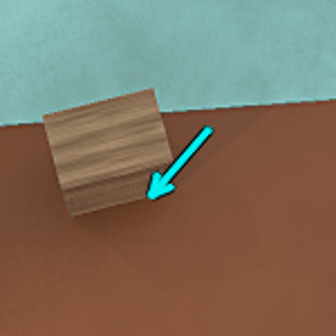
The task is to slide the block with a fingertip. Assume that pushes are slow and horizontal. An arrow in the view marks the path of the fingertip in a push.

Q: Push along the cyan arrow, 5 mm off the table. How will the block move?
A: It slides, and turns clockwise by about 50° (seen from above).
